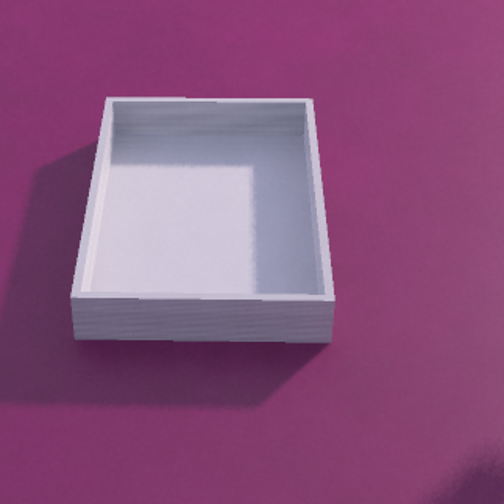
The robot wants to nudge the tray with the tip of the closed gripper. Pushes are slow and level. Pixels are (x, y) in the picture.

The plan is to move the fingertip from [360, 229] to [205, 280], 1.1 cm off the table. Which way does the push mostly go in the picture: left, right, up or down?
left

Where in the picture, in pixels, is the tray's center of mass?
[206, 214]

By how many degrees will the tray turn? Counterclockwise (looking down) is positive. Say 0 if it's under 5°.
-37
